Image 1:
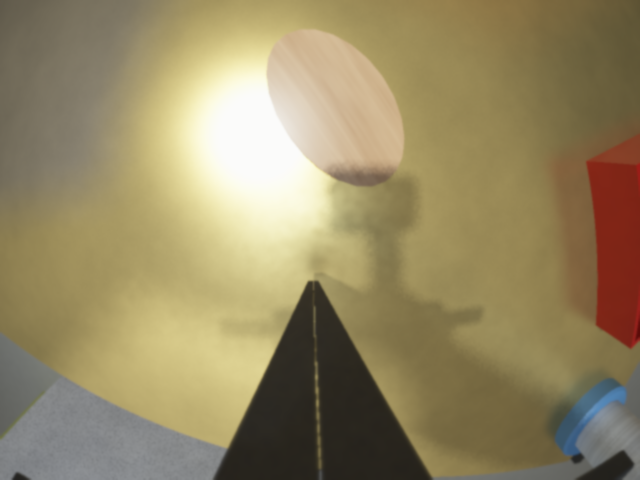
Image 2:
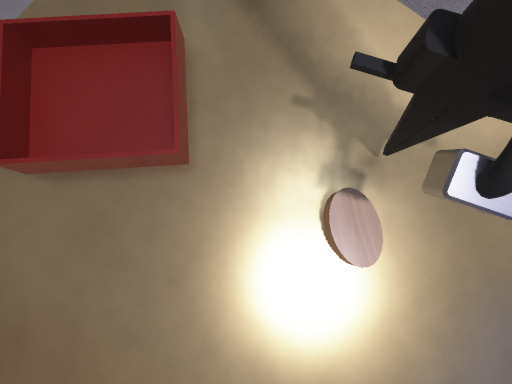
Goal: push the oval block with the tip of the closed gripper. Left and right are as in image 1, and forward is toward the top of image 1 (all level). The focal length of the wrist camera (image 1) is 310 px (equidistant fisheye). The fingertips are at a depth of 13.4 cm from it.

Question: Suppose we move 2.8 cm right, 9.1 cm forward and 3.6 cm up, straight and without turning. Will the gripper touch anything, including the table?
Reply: No

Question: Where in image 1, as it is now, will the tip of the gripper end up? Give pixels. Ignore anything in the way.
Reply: (404, 42)
